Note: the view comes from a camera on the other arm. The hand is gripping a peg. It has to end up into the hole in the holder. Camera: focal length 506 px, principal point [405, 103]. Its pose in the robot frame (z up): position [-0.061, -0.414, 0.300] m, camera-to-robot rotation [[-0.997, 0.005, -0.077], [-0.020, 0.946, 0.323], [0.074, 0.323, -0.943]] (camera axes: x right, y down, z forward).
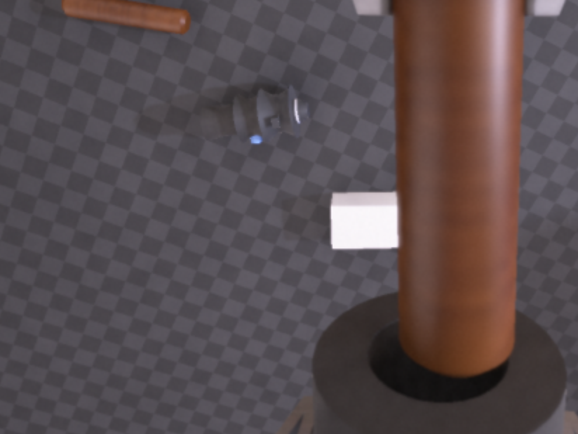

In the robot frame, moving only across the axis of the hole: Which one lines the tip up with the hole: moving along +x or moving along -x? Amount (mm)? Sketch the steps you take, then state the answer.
Move right ≈ -2.2 mm, along [-0.99, -0.03, 0.17]
Move farther from the camera ≈ -0.1 mm, along [-0.17, 0.18, -0.97]
x: -2.2 × -0.99 + -0.1 × -0.17 = 2.2 mm
So: 2.2 mm +x

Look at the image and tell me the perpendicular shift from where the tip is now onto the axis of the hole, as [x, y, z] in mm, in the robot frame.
[2.2, 0.0, -0.3]

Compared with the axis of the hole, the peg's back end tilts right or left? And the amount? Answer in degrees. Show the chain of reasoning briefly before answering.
Tip at [455, 347]
30 mm back along its center line: [457, 109]
If it were straight, that would be at [461, 106]
The difference has a component of 4.3 px left
At about 8.89 px/mm, that's 4.3 / 8.89 = 0.5 mm
Its back end leans asin(0.5 / 30) = 1° that way, so its tip points right
So: 1° left

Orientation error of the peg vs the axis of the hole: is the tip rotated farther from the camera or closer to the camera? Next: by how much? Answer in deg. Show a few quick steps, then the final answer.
If it were straight, the peg would be seen about 56° from end-on
It's seen about 53° from end-on
Its back end leans 56 - 53 = 3° closer to the camera, so its tip points farther from the camera
So: 3° farther
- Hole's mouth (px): [437, 351]
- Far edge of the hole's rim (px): [439, 313]
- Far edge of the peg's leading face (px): [455, 322]
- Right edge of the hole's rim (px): [508, 356]
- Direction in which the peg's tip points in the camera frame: [0.01, 0.98, 0.19]

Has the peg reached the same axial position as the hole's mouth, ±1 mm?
Yes
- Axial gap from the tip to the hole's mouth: 0.6 mm
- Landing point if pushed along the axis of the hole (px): [455, 352]
